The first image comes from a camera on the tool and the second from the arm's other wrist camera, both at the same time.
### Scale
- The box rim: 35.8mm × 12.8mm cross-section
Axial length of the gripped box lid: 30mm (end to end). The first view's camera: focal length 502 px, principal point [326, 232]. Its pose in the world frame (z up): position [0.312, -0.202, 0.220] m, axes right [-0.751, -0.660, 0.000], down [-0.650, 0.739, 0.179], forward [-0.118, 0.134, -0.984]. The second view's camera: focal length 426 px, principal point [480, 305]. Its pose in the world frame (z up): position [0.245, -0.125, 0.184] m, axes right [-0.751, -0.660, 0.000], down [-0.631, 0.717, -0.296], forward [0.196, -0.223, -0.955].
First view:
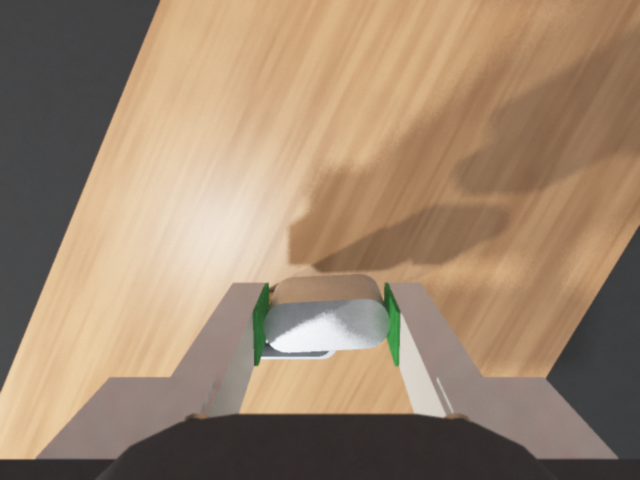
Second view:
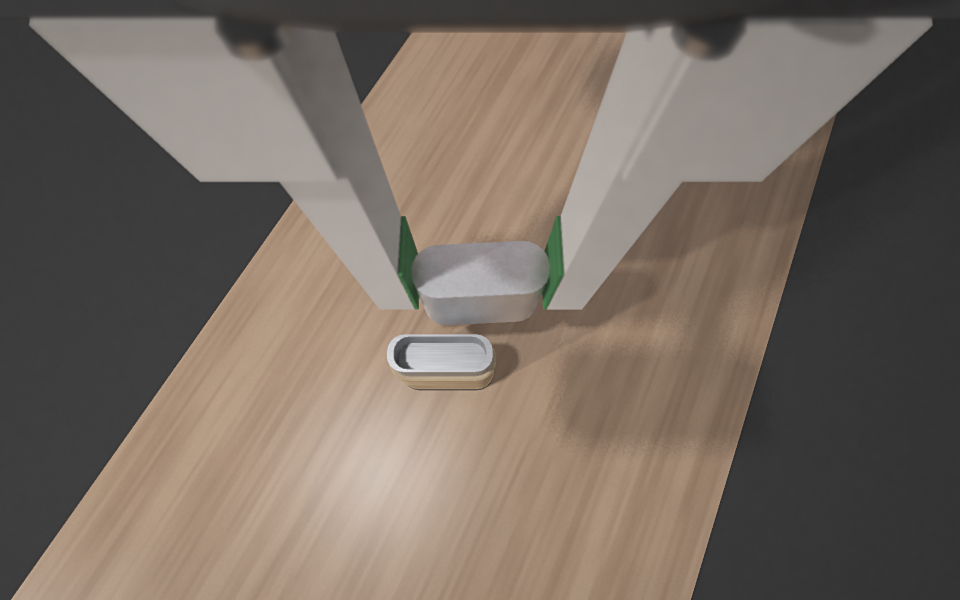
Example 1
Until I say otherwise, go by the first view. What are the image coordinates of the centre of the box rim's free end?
[289, 342]
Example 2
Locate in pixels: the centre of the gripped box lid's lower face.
[326, 296]
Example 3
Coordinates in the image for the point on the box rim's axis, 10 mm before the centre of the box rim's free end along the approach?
[287, 353]
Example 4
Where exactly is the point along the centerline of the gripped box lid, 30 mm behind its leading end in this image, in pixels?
[326, 325]
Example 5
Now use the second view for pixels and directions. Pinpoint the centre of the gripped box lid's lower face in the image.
[480, 301]
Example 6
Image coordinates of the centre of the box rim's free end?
[439, 352]
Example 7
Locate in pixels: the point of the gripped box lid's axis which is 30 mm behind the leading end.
[480, 268]
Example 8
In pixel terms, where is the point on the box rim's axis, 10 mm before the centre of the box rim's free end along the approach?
[436, 346]
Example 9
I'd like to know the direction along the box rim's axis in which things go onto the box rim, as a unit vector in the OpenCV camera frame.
[0.00, 0.30, 0.96]
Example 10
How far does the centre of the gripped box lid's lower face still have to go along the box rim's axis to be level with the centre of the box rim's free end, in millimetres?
0.1 mm
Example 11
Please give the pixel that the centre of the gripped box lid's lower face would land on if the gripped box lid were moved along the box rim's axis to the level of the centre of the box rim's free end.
[480, 301]
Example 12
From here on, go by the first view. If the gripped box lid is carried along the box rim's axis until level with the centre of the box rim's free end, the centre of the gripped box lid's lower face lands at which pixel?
[326, 296]
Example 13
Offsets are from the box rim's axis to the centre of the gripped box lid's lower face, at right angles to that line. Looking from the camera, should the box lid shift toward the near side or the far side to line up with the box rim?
Far side
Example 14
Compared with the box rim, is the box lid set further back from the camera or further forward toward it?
Further forward
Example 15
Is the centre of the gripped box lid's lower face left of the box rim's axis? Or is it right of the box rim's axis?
Right
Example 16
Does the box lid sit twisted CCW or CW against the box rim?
It sits twisted 3° CCW.
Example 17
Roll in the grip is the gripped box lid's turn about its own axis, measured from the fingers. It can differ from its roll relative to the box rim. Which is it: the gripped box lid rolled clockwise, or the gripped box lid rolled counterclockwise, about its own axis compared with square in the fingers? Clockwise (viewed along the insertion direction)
Counterclockwise
